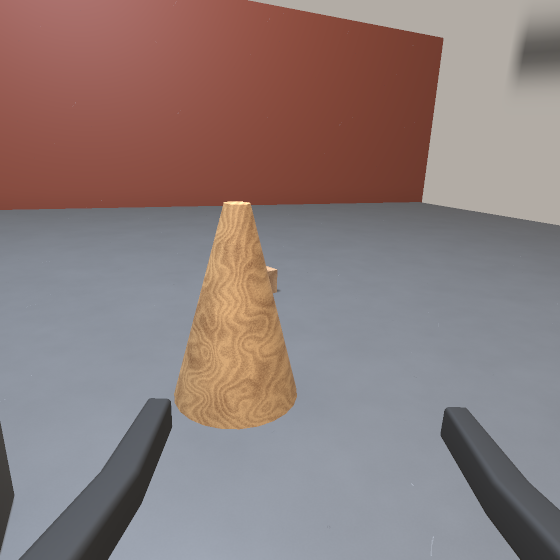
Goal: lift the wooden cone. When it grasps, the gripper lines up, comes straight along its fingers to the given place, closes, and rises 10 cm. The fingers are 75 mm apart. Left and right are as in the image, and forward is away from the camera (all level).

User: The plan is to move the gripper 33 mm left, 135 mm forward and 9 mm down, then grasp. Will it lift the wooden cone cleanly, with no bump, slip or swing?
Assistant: Yes

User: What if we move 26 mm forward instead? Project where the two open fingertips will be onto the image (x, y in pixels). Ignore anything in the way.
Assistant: [191, 366] and [413, 373]

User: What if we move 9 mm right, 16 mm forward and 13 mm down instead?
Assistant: [213, 420] and [444, 426]

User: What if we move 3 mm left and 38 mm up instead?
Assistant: [151, 282] and [451, 291]

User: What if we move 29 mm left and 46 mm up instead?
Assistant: [45, 246] and [353, 256]

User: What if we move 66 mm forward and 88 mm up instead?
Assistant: [206, 100] and [410, 107]

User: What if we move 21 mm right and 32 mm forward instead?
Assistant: [255, 360] and [467, 366]
